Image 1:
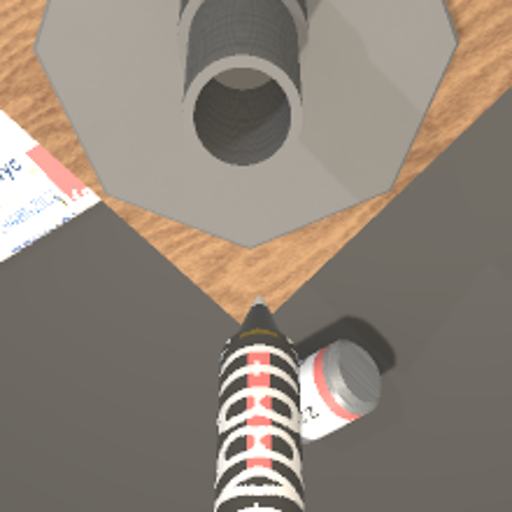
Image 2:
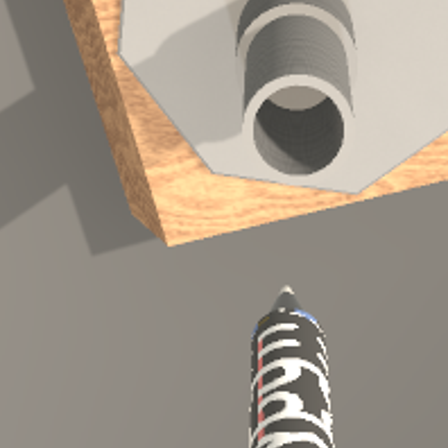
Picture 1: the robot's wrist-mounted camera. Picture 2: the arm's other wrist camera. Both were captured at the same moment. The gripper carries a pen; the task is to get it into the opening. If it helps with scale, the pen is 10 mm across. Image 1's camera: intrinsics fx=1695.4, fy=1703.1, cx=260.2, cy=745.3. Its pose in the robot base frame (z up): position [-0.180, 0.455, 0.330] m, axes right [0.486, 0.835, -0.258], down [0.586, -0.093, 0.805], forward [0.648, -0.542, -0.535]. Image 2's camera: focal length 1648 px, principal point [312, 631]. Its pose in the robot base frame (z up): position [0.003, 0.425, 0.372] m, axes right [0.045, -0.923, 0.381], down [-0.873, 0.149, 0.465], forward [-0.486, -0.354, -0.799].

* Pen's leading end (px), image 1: [259, 299]
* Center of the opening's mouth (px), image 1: [242, 117]
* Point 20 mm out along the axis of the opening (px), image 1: [242, 164]
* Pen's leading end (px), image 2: [286, 289]
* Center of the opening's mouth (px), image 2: [298, 131]
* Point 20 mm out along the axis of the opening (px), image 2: [299, 171]
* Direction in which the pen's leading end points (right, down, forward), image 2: [-0.03, -0.58, 0.82]
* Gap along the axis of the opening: 68.7 mm
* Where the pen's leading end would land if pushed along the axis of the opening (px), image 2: [284, 127]
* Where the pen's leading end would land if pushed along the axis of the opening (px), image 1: [257, 112]
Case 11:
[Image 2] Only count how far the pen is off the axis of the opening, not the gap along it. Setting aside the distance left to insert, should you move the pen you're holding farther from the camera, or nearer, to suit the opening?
Farther
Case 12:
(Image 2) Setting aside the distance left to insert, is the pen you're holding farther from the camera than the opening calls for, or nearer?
Nearer
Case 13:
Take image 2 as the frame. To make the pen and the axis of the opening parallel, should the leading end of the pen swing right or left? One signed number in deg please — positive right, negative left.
+1
